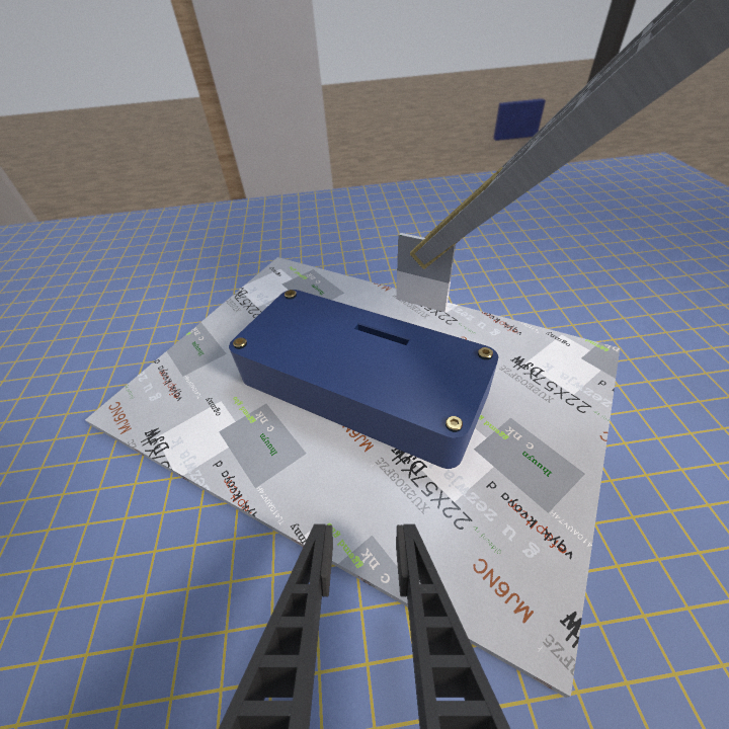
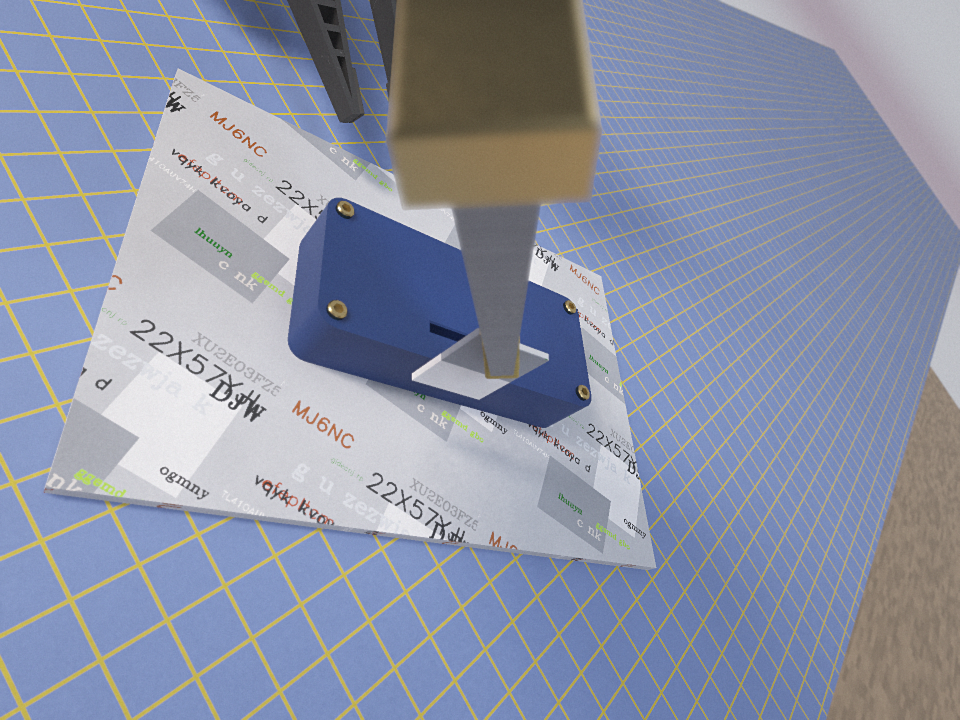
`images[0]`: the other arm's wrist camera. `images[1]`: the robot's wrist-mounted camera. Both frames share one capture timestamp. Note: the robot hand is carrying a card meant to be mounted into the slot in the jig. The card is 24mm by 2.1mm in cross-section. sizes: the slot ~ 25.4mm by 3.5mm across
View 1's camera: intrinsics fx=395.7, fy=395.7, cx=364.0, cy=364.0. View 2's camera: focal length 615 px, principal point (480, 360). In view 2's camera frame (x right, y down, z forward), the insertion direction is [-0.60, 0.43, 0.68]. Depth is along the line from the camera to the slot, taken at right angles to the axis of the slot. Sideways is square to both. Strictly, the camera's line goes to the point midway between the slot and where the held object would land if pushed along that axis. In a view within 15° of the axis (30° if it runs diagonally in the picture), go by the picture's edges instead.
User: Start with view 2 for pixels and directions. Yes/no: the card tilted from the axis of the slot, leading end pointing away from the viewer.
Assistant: yes
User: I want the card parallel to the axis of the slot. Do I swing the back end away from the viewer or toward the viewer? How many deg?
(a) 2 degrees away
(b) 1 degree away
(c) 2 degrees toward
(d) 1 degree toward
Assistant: a
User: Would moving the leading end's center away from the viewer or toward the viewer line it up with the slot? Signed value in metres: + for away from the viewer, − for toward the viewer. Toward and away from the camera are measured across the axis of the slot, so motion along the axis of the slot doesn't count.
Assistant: 0.0224
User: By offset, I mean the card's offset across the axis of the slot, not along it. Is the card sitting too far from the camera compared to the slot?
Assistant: No
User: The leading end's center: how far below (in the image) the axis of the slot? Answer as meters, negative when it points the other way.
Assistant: 0.0091
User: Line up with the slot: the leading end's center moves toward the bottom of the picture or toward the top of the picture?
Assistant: up
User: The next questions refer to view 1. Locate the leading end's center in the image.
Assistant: (420, 304)
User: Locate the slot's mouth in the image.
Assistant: (380, 333)
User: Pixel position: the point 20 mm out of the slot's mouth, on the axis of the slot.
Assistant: (379, 296)
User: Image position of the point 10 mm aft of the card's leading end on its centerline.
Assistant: (422, 285)
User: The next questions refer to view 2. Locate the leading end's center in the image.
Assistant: (446, 387)
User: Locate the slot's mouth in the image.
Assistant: (463, 338)
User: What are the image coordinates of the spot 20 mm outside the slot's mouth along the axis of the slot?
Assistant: (501, 308)
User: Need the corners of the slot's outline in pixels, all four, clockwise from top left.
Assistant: (430, 321), (493, 344), (494, 353), (430, 331)
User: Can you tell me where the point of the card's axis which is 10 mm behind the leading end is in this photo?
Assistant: (465, 375)
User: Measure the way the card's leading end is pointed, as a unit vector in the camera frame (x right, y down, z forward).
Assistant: [-0.60, 0.38, 0.70]
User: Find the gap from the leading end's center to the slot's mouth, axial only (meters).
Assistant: 0.0031
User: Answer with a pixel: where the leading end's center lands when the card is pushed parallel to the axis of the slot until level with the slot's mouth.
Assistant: (440, 391)
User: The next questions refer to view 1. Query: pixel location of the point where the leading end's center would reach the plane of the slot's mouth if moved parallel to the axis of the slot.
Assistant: (420, 309)
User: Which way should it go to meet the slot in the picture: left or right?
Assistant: Left
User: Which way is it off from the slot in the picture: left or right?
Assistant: Right
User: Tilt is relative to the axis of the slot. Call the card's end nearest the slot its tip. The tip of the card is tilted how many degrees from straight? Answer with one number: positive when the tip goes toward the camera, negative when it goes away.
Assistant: +3°
